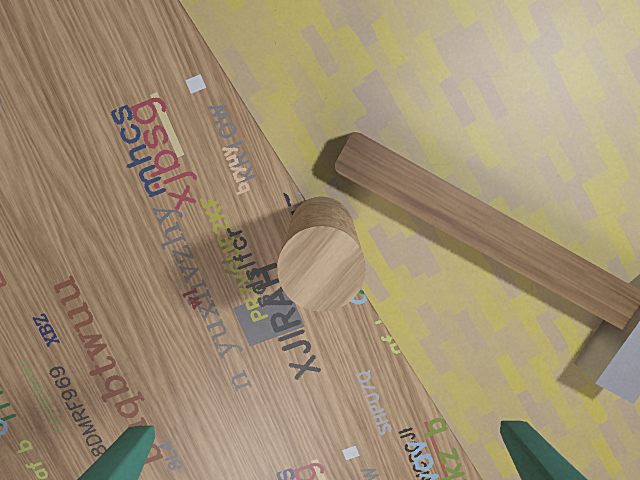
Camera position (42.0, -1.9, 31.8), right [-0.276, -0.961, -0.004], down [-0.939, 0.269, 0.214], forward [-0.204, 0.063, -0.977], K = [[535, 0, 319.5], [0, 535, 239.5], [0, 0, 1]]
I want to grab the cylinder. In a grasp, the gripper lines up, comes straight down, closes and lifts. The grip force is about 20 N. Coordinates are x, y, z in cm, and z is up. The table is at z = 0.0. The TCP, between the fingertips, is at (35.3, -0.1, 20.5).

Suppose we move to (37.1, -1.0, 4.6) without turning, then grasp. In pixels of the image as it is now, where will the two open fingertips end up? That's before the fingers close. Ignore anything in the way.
(252, 223) and (408, 221)

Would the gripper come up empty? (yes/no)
no

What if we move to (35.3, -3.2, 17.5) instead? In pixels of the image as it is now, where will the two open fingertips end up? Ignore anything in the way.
(286, 346) and (569, 342)

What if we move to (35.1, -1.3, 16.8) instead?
(230, 359) and (500, 355)

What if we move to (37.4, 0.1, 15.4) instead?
(174, 286) and (427, 282)

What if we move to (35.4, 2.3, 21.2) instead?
(41, 472) and (402, 467)

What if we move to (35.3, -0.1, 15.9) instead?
(198, 350) and (452, 346)

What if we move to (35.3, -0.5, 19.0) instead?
(186, 396) and (497, 392)
